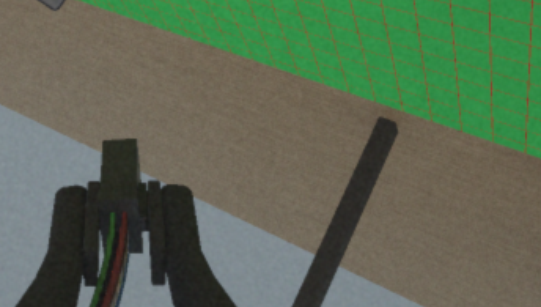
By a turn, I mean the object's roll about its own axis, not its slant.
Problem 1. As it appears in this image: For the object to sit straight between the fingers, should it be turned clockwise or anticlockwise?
Clockwise
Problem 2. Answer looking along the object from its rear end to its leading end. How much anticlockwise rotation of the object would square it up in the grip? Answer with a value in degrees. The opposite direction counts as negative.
-4
